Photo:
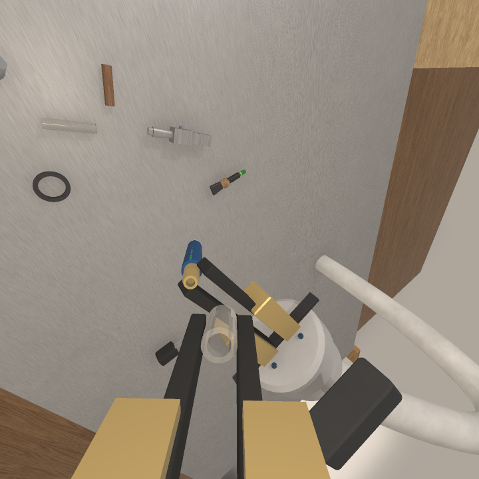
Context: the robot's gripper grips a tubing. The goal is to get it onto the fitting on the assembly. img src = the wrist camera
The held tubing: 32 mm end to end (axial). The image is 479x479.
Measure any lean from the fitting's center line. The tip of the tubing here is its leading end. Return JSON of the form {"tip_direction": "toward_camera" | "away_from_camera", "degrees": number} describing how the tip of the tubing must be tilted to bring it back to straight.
{"tip_direction": "toward_camera", "degrees": 7}
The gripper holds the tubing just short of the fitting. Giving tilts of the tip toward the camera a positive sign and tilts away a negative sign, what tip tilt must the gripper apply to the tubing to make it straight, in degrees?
+7°
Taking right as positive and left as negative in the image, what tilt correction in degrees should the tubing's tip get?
-7°
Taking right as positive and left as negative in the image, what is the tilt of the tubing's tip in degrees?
7°
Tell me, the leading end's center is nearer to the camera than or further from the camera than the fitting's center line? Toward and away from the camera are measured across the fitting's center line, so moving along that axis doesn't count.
Further
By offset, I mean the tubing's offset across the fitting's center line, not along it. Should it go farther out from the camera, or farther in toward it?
Farther in toward the camera, 20.2 mm.
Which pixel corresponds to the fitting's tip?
[190, 282]
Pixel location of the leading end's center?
[222, 318]
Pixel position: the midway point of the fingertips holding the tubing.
[221, 326]
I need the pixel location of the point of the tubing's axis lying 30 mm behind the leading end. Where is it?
[219, 343]
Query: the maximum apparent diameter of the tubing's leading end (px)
28 px
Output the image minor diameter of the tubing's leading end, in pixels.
28 px
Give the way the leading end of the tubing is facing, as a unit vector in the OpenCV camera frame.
[-0.02, -0.04, 1.00]
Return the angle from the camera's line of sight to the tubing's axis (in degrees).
20°
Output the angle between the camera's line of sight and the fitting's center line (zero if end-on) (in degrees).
18°
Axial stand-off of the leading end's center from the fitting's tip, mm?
4.7 mm
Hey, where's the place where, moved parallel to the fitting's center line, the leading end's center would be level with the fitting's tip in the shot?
[221, 314]
